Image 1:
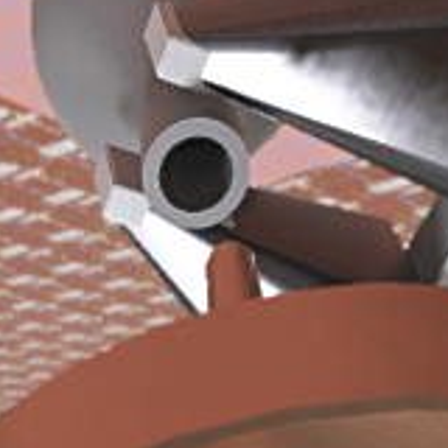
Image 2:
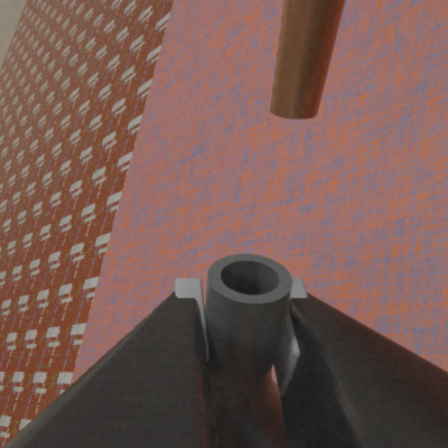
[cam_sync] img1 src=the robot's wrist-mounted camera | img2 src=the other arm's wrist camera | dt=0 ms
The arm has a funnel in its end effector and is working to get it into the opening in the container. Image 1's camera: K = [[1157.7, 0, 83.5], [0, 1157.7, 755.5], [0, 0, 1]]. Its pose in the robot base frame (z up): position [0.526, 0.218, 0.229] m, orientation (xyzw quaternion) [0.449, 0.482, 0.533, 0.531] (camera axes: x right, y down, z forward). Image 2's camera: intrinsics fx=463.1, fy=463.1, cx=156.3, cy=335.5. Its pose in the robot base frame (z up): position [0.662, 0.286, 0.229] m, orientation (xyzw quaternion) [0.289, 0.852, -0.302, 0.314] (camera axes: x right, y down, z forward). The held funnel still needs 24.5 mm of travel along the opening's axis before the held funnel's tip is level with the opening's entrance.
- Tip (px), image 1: (229, 266)
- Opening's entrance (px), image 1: (195, 175)
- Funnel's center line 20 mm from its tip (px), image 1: (247, 369)
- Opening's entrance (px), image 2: (249, 277)
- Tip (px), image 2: (293, 111)
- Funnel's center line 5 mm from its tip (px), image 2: (302, 62)
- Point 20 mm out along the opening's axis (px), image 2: (271, 145)
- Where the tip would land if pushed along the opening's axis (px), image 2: (261, 282)
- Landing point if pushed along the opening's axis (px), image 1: (212, 166)

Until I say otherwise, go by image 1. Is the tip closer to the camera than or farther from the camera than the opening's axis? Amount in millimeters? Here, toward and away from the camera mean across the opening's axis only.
0.5 mm closer
